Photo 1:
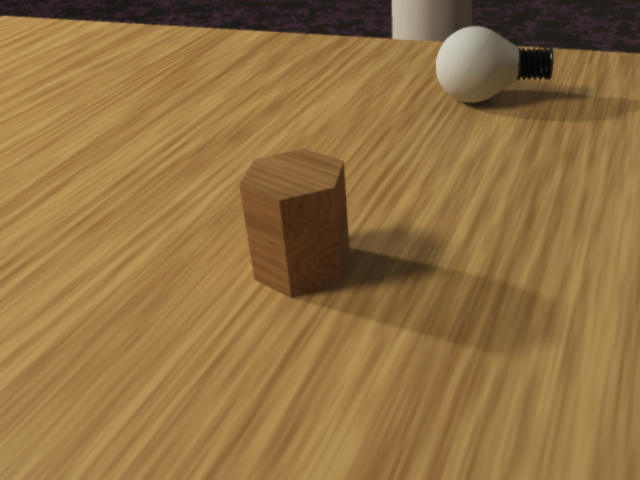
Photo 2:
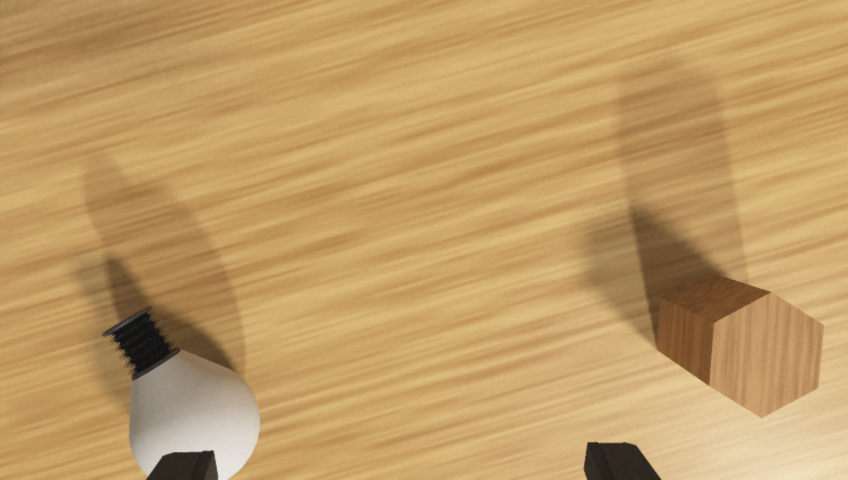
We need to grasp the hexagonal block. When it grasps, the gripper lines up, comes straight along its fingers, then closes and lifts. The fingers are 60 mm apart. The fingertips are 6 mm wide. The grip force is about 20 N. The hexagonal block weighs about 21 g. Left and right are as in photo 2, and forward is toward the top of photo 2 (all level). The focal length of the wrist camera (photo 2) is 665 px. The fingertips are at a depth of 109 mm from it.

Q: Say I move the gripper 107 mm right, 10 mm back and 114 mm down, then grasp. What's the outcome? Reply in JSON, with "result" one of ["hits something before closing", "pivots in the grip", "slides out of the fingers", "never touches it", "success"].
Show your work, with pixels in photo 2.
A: Open fingertips: (627, 340) and (800, 337)
Their height above the table: 4 mm
Way in: clear.
The fingers overlap it by 38 mm from their tips.
Width at the pads: 32 mm
Once gripped, the pads press on it head-on.
Weight: about 21 g
Center of mass: (732, 338)
The pads can hold that.
Answer: {"result": "success"}

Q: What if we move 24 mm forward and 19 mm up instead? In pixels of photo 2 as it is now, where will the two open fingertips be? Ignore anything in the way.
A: (172, 351) and (627, 343)

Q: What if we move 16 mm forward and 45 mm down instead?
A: (268, 307) and (532, 303)
